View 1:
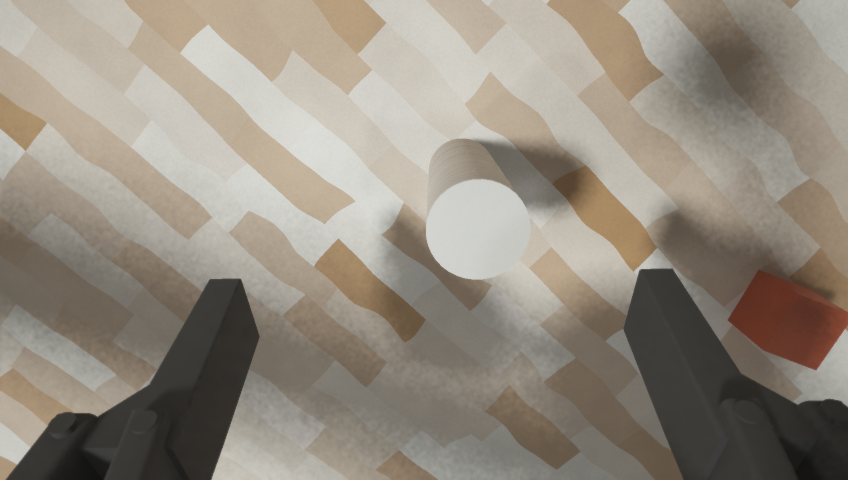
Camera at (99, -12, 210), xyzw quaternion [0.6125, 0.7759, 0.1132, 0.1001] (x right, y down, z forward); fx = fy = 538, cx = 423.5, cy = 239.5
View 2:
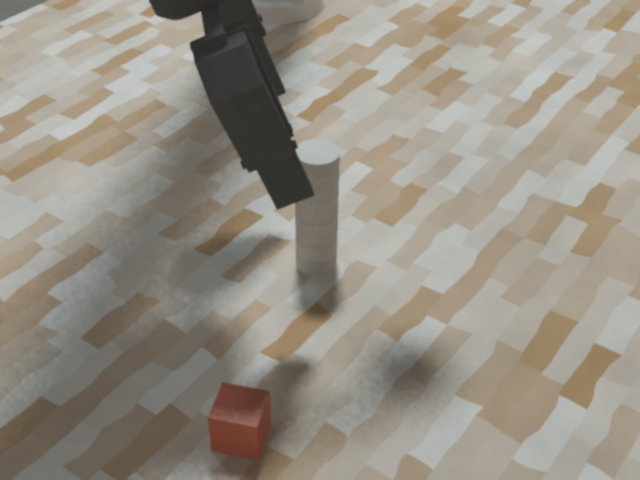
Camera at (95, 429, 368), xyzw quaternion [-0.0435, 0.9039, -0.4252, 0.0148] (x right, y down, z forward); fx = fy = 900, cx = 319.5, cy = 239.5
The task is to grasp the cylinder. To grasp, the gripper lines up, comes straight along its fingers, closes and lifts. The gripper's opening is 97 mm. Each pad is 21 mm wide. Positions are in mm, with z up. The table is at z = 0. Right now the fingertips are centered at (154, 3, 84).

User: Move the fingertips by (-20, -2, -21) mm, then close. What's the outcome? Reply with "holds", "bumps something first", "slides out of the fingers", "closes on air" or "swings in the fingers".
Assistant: holds
